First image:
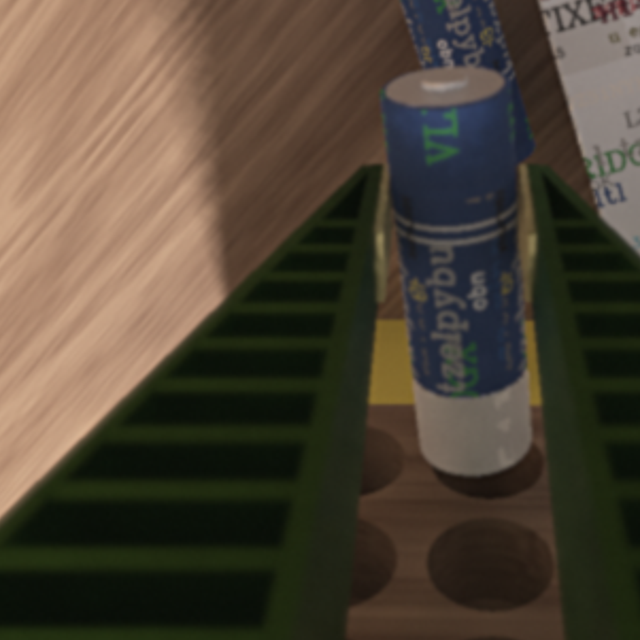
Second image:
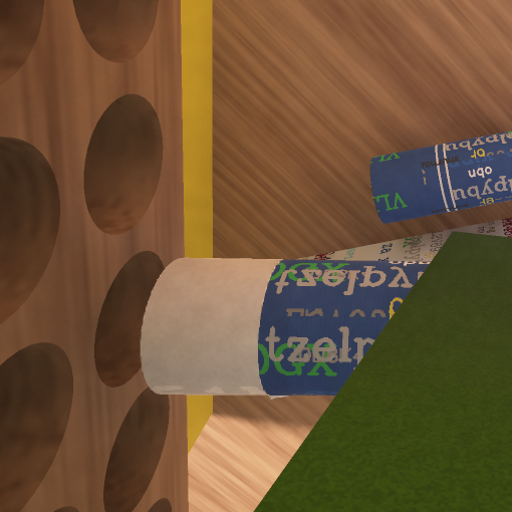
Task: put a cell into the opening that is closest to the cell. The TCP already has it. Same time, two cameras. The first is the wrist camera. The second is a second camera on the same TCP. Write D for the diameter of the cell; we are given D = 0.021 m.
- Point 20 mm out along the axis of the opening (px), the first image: [489, 375]
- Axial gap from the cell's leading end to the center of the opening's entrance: 9 mm
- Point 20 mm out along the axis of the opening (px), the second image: [254, 327]
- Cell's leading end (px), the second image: [173, 323]
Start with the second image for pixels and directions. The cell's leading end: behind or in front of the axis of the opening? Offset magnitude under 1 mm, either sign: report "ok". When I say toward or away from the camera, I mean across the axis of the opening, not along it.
In front
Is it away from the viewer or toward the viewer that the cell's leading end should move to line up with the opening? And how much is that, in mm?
Away, 5 mm
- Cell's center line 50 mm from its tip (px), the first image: [454, 199]
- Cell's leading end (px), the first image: [475, 440]
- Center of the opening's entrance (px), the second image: [134, 316]
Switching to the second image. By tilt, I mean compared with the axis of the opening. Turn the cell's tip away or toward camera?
toward
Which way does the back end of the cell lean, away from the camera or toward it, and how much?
Toward the camera, 2 degrees.
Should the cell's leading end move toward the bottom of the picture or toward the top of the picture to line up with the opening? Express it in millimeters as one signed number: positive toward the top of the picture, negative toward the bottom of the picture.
1
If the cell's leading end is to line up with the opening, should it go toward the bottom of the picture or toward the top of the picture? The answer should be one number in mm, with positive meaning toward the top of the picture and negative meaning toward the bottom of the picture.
1
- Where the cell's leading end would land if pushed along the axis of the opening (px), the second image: [118, 319]
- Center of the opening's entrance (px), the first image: [487, 461]
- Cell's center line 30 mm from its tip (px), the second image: [360, 325]
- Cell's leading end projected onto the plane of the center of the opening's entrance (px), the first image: [475, 476]
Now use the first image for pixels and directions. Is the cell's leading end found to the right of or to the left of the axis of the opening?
Left
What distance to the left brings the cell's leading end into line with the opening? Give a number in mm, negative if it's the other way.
-2
